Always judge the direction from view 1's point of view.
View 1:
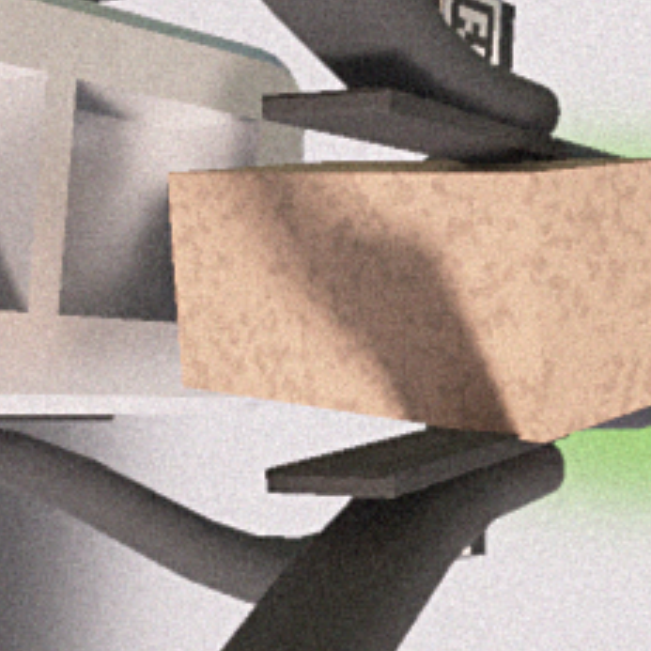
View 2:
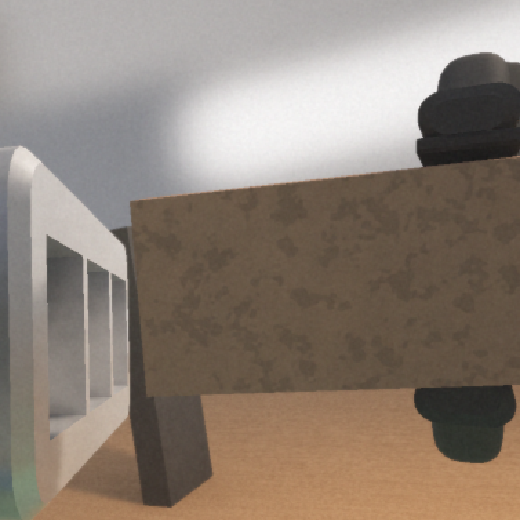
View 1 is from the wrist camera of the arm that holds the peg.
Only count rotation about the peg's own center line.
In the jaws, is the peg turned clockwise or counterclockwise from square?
counterclockwise
